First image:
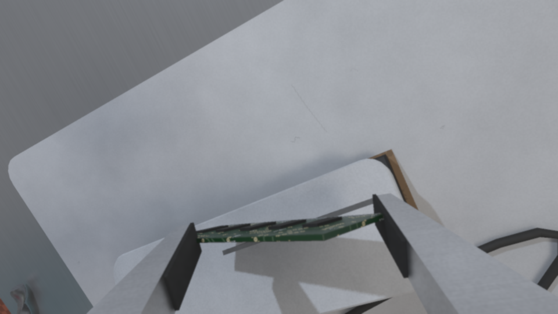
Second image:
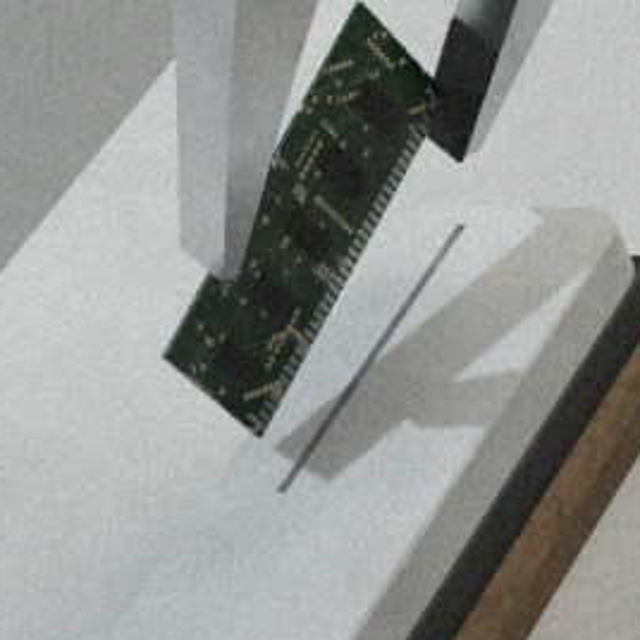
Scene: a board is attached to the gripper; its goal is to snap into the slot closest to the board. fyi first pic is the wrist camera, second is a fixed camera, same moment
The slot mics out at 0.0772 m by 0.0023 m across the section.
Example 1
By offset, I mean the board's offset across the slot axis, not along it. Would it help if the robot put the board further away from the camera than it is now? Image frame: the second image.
No

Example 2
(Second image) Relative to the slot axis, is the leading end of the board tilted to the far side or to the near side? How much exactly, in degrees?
far side, 15.2 degrees

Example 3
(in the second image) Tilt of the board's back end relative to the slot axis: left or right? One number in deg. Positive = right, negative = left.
-14.4

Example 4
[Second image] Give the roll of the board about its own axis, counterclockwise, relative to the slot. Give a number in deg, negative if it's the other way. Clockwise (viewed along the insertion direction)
-12.6

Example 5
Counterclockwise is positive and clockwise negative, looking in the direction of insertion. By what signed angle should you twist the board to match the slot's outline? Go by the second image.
+12.6°
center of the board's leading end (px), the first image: [294, 221]
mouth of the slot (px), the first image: [294, 227]
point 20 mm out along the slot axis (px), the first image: [275, 232]
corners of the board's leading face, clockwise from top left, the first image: [233, 224], [382, 212], [383, 218], [234, 227]
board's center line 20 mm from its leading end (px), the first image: [255, 231]
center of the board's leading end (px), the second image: [352, 265]
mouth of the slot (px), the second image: [373, 354]
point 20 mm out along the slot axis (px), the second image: [336, 276]
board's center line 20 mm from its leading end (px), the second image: [299, 214]
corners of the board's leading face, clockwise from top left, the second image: [438, 101], [445, 103], [265, 431], [260, 429]
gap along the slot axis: 16.5 mm
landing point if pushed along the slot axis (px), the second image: [383, 330]
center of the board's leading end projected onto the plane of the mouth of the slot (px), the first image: [308, 219]
